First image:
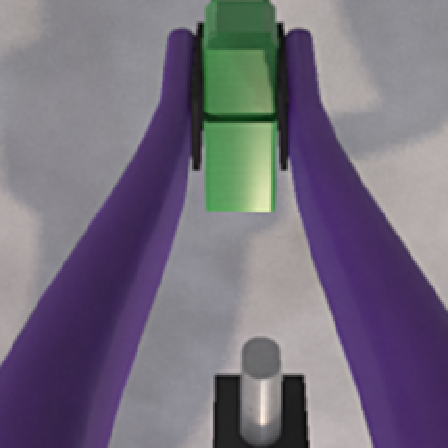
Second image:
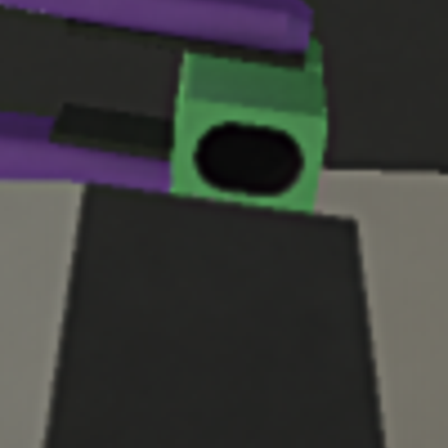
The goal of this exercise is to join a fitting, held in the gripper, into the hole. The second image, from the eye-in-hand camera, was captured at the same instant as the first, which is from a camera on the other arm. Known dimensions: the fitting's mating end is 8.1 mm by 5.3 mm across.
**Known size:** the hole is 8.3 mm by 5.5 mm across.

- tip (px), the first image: (261, 357)
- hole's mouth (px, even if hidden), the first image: (240, 183)
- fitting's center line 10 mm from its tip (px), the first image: (260, 413)
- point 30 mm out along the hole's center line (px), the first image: (240, 364)
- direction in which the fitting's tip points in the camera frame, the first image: [0.00, -0.90, -0.43]
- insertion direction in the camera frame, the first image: [0.00, -0.90, -0.43]
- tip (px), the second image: (208, 231)
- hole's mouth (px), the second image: (248, 160)
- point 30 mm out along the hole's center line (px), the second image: (251, 297)
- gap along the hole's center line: 26 mm
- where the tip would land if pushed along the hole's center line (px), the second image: (211, 120)
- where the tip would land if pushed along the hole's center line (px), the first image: (262, 199)
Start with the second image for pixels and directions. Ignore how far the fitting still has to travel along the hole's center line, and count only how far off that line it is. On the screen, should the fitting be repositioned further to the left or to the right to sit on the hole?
It should be repositioned further to the right.
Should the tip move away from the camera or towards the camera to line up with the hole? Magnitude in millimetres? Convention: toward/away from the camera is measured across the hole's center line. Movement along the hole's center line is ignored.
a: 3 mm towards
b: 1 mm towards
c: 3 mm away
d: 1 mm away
c
